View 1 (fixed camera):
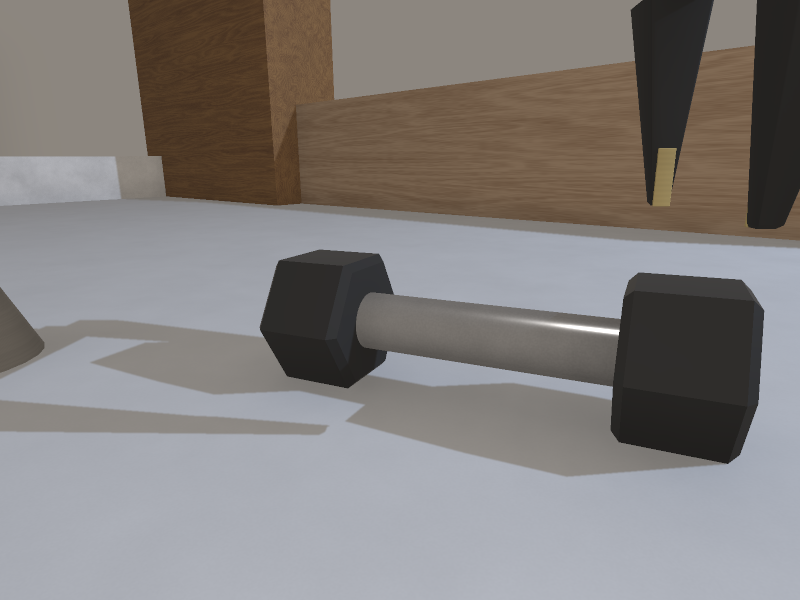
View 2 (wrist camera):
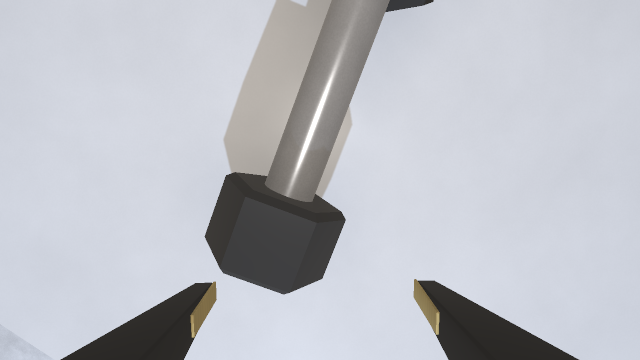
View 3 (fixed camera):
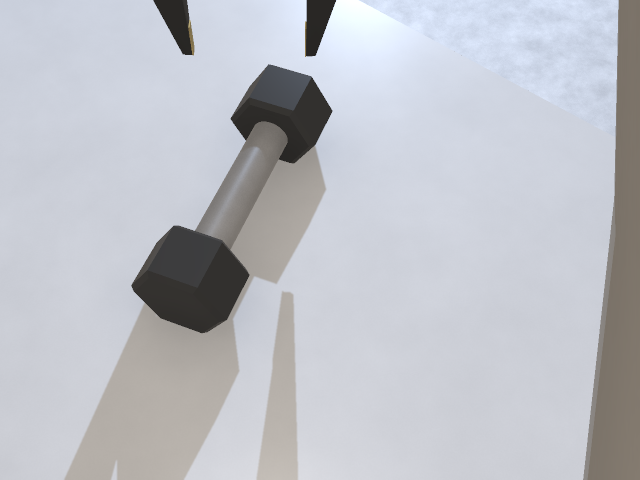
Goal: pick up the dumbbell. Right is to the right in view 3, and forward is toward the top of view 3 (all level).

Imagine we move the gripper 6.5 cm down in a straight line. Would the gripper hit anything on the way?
Yes.
